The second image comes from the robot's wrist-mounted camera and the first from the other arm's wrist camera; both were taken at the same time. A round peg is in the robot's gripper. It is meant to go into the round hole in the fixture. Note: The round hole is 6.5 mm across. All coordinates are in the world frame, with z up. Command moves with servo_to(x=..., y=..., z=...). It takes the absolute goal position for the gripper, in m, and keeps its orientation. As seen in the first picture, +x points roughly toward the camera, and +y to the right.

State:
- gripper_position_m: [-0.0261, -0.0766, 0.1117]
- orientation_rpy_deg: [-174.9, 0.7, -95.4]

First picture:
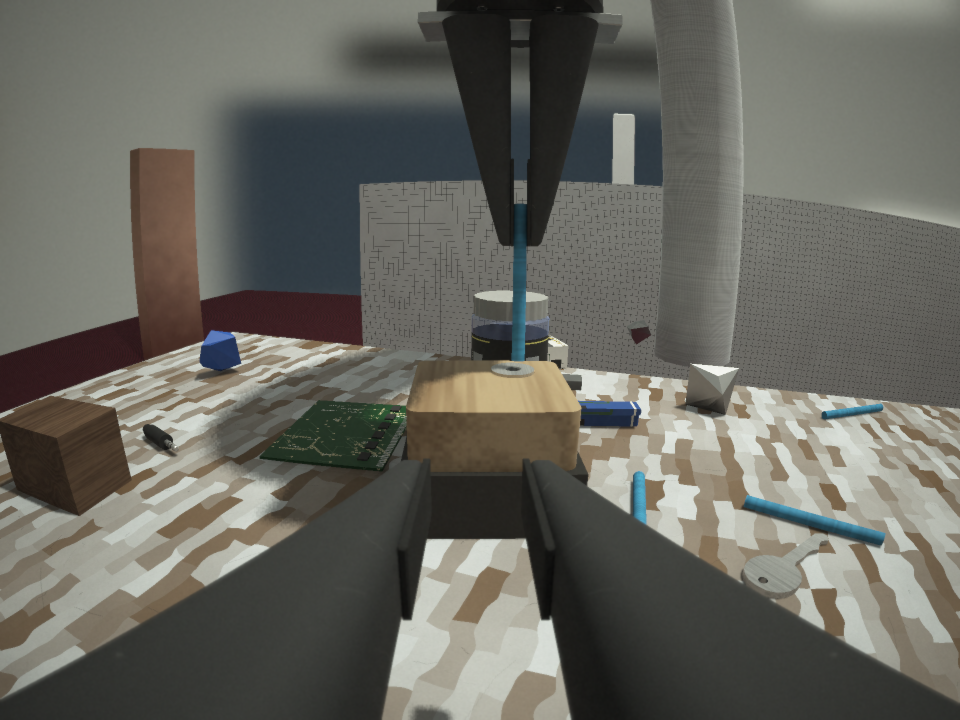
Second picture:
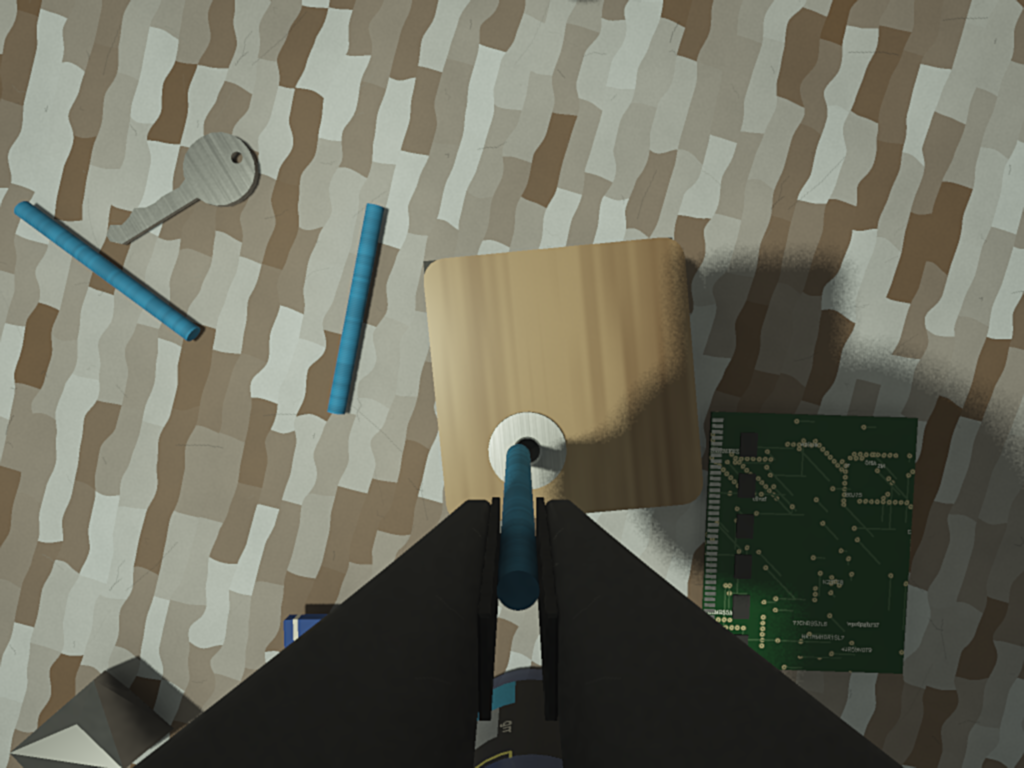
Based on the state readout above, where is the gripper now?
[-0.0261, -0.0766, 0.1117]
